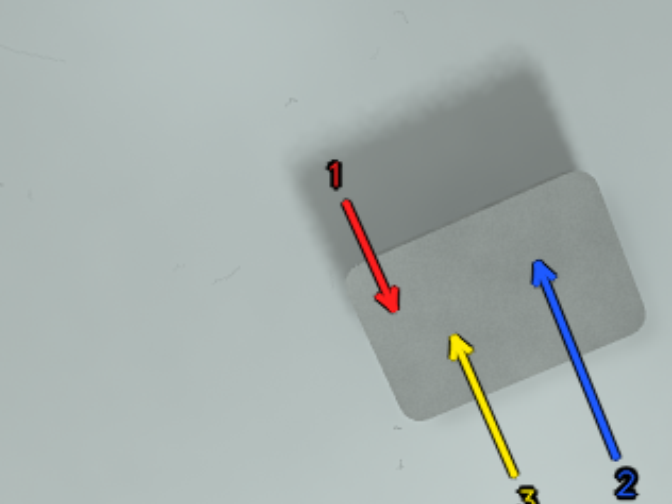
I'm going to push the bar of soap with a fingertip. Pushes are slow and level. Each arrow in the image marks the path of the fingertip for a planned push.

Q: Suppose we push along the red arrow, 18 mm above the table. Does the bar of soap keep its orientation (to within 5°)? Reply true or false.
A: false
